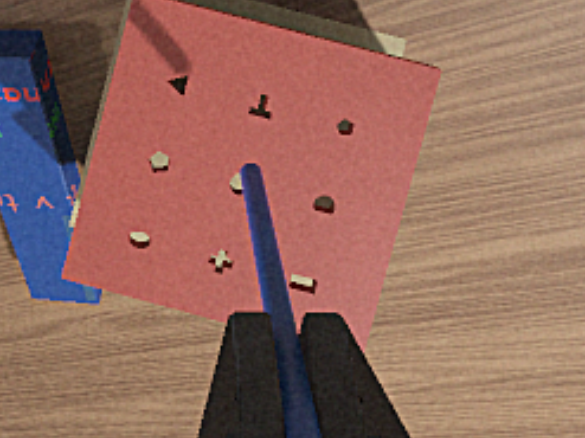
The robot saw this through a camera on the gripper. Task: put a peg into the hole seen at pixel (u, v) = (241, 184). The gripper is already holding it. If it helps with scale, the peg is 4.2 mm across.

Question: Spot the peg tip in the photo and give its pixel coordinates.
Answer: (250, 172)
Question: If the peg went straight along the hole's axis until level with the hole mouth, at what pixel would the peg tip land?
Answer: (243, 149)
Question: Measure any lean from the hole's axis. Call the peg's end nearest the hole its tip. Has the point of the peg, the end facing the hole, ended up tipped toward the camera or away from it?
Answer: Toward the camera
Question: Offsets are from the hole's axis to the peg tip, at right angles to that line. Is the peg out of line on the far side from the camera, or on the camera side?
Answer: On the camera side, 7.0 mm.
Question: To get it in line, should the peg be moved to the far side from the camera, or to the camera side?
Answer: To the far side from the camera, 7.0 mm.
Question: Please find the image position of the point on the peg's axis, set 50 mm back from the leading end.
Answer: (296, 405)
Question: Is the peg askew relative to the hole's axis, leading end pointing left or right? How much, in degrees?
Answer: Right, 4 degrees
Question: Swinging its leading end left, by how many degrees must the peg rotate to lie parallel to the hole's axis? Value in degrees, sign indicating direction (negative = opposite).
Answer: 4
